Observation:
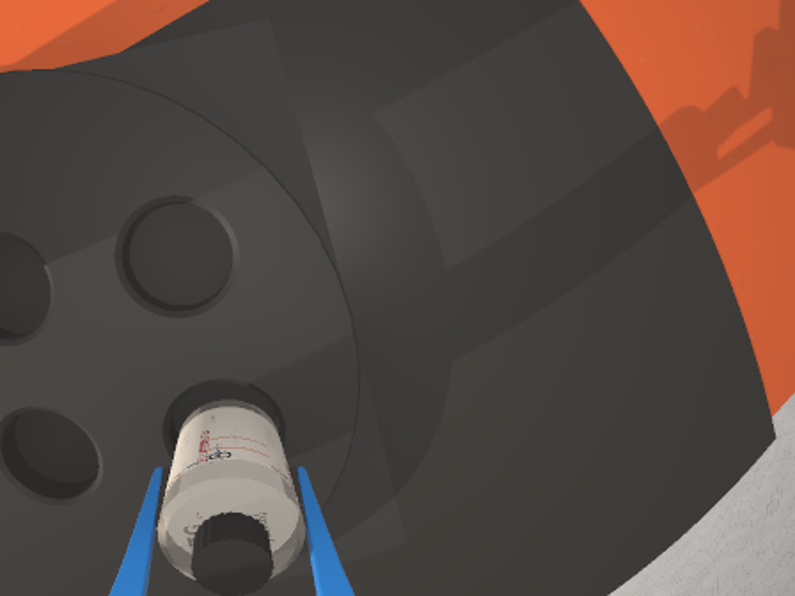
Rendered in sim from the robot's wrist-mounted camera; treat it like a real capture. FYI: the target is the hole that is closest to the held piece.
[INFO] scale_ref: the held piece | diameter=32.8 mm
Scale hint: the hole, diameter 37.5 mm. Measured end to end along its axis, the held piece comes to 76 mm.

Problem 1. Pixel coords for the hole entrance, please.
(224, 433)
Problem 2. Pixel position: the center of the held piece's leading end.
(228, 441)
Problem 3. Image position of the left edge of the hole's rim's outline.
(168, 431)
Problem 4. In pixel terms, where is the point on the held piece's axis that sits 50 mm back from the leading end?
(230, 512)
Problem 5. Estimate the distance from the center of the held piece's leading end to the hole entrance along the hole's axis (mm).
3 mm
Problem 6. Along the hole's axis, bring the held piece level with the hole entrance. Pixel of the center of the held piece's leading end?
(228, 438)
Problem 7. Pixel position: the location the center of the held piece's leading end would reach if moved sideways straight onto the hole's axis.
(224, 437)
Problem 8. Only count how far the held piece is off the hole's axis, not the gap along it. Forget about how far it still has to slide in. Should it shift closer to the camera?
Yes
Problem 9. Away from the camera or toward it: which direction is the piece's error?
Away from the camera.
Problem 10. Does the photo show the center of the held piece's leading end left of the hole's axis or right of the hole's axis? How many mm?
Right, 2 mm
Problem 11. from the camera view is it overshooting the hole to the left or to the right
to the right
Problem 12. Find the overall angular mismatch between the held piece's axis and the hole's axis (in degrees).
1 degree
